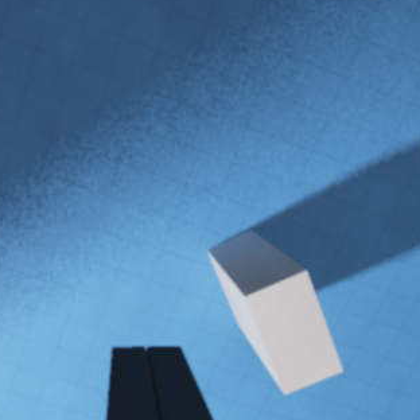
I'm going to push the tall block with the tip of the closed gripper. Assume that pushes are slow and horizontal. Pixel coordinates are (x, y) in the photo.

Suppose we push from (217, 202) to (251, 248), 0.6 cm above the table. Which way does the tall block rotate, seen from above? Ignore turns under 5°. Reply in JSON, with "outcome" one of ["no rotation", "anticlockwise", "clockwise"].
{"outcome": "clockwise"}
